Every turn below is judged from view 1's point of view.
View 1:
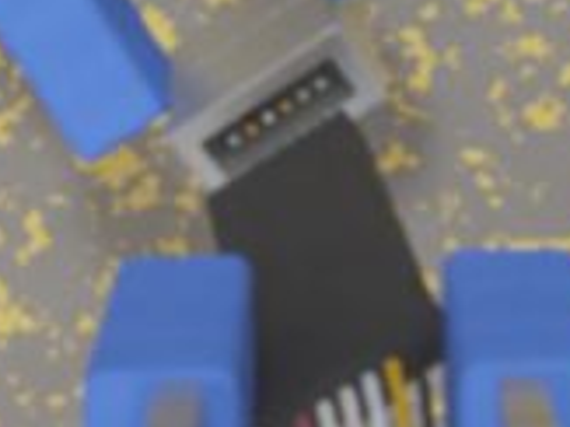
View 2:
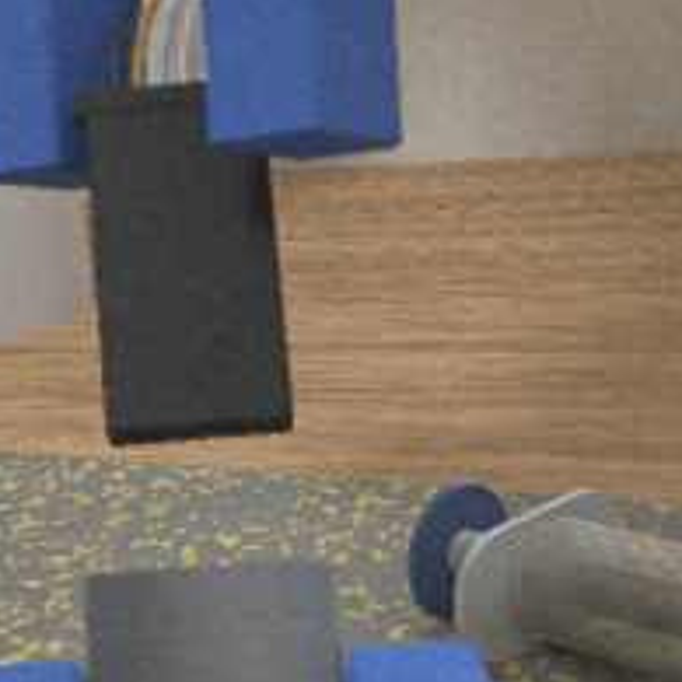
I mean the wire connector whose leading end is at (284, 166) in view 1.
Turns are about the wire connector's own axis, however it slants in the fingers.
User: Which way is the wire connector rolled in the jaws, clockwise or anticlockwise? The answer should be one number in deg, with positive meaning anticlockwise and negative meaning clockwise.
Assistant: 30.3
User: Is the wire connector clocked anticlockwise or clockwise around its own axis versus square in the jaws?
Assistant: Anticlockwise
